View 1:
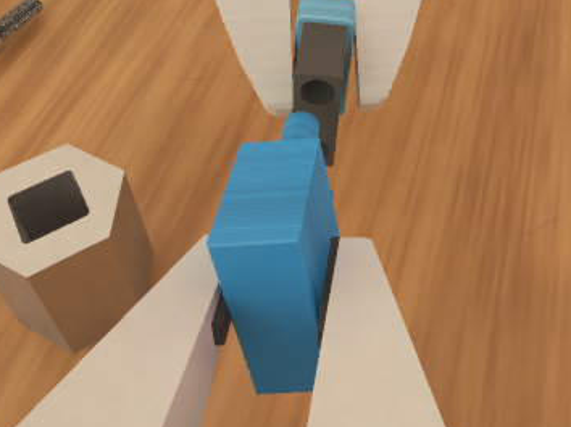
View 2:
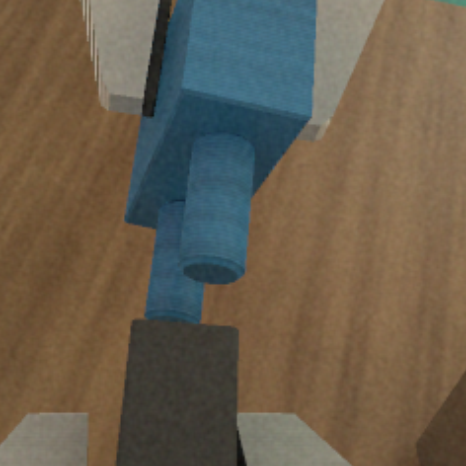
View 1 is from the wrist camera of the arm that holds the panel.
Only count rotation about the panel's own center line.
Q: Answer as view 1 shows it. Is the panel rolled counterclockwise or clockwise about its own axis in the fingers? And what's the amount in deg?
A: Counterclockwise, 7.2°
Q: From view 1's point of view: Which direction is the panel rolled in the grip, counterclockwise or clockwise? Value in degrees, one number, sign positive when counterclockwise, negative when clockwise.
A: +7.2
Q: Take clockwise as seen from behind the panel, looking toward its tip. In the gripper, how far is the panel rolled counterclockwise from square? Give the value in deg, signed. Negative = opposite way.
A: +7.2
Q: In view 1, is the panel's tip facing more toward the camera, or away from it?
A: Away
